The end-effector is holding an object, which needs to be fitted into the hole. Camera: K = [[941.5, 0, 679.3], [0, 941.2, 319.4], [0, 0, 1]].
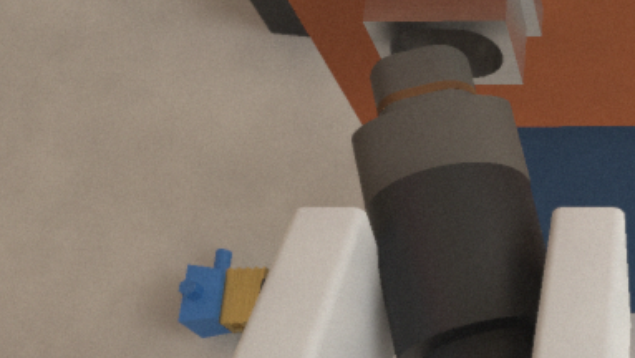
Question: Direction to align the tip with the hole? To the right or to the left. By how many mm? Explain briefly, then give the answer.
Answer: Tip at (419, 67), hole at (446, 54)
Gap along the axis ≈ 2.0 mm
Pushed straight in, it lands at (420, 55)
Its miss has a component of 26.4 px to the left
Scale that way ≈ 7.2 px/mm
Offset = 26.4 / 7.2 = 3.7 mm
Answer: right, 3.7 mm

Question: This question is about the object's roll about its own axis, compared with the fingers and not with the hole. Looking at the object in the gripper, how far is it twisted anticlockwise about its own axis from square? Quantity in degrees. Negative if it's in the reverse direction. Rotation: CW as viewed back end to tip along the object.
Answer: -1

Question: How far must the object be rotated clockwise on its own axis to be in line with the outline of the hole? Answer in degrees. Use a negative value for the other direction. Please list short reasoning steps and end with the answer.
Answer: Across its tip, its midline runs from (373, 78) to (464, 56)
Matched to the hole, that would run from (373, 78) to (464, 56)
So it's rolled about 0°
Answer: 0

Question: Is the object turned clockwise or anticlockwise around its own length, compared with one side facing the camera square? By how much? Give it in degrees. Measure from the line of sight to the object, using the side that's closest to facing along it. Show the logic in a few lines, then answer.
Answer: Across its tip, its midline runs from (373, 78) to (464, 56)
Square to the camera, that would run from (372, 75) to (465, 59)
So it's rolled about 7° anticlockwise
Answer: anticlockwise, 7°

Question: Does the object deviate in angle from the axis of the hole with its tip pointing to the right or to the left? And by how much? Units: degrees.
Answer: left, 16°

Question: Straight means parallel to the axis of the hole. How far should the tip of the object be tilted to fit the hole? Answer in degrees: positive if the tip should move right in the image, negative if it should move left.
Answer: +16°

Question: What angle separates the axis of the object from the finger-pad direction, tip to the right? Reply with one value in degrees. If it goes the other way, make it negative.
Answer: -16

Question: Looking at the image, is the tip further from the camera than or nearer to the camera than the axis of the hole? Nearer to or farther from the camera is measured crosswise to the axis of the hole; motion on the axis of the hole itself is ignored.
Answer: further
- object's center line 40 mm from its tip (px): (478, 323)
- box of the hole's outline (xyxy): [390, 29, 502, 78]
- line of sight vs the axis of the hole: 55°
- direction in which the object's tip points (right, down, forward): [-0.27, -0.92, 0.28]
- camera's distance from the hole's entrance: 14.6 cm
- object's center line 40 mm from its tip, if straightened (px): (388, 327)
